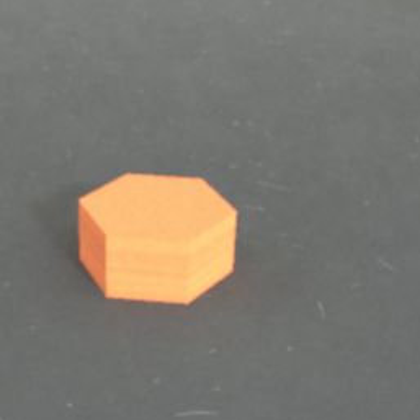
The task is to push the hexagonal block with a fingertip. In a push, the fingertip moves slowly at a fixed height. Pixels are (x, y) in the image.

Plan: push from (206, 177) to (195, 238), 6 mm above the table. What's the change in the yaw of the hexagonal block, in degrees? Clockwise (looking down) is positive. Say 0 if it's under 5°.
17
